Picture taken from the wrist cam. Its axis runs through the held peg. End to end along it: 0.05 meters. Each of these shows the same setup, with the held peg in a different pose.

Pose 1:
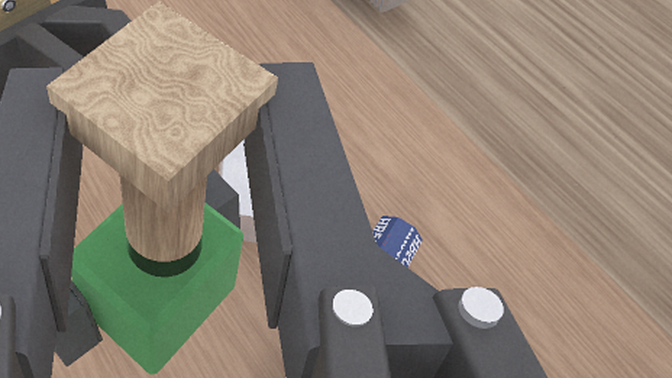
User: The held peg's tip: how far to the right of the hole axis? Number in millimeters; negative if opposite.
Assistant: 0.0
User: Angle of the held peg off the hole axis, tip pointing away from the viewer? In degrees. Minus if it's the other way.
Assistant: 0
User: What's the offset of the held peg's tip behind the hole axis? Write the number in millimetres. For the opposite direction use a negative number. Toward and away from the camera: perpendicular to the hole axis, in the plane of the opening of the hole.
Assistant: -0.1
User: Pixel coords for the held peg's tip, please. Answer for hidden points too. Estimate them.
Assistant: x=163, y=230

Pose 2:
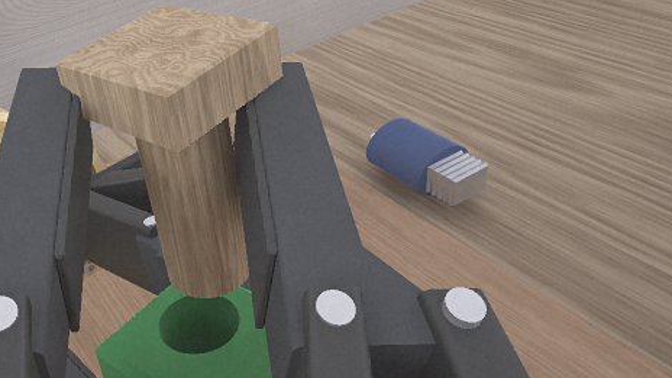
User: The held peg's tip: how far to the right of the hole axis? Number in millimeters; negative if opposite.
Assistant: +4.3
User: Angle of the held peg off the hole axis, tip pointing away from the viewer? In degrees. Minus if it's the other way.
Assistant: +2
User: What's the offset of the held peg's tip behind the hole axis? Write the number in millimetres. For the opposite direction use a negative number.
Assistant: -0.3
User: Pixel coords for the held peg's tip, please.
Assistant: x=211, y=274

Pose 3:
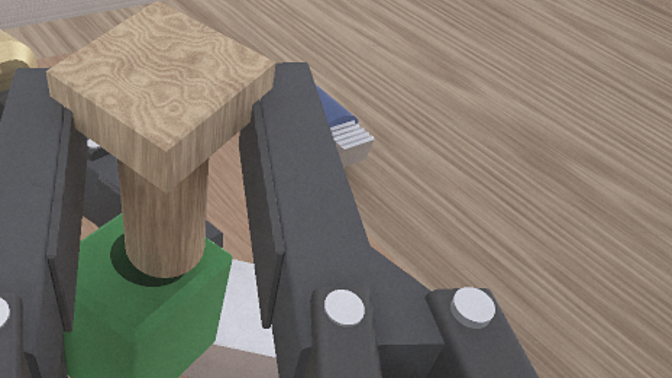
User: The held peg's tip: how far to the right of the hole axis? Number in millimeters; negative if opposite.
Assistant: +2.9
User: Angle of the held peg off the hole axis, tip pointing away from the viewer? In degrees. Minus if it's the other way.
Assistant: +10
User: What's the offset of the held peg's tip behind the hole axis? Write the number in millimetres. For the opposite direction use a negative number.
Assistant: +1.1
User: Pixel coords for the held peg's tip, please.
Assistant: x=165, y=248

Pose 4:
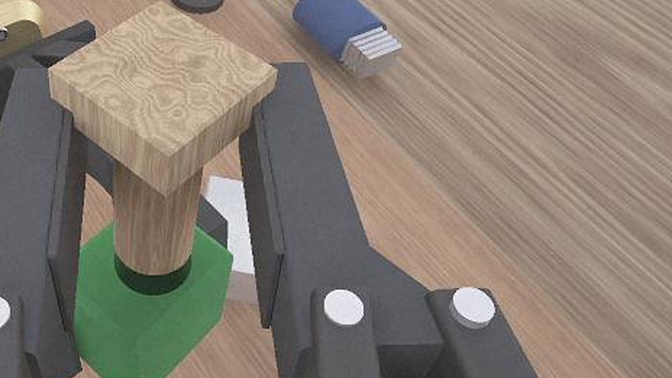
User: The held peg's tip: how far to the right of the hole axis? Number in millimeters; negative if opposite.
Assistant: -0.1
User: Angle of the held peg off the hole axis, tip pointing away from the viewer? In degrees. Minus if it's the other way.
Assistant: 0
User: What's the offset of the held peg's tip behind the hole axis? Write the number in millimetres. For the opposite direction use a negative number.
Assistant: -0.1
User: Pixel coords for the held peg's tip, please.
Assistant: x=153, y=245
